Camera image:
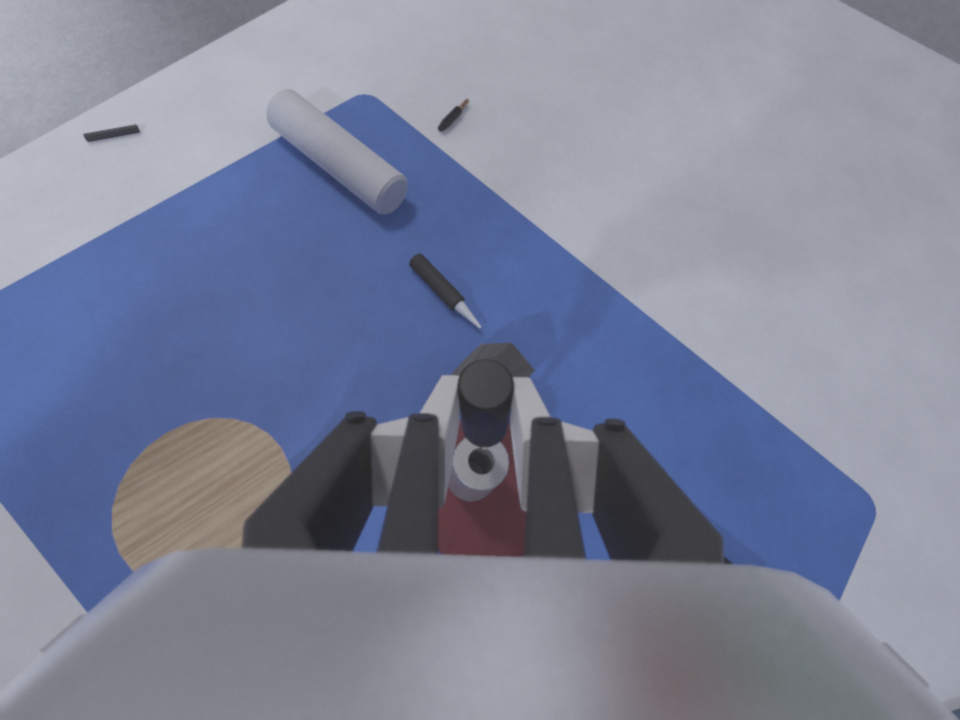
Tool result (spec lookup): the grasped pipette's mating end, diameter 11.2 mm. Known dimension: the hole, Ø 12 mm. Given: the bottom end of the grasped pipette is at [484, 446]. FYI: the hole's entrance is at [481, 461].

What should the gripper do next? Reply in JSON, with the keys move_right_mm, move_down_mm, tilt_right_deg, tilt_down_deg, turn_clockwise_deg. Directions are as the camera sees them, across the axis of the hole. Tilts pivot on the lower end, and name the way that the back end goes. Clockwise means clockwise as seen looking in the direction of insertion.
{"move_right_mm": -0.6, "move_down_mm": 5.3, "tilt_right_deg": 9, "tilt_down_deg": 0, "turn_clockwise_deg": 0}
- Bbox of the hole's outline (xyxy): [467, 447, 494, 474]
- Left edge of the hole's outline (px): [467, 460]
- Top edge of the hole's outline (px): [481, 447]
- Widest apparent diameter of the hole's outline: 28 px
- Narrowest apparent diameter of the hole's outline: 26 px
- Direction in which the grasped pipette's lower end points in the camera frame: [0.00, 0.41, 0.91]
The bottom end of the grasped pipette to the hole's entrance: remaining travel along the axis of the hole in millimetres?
Hard to tell from nearly end-on: roughly 0 to 19 mm. A look from the side would help.
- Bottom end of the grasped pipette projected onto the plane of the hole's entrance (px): [482, 449]
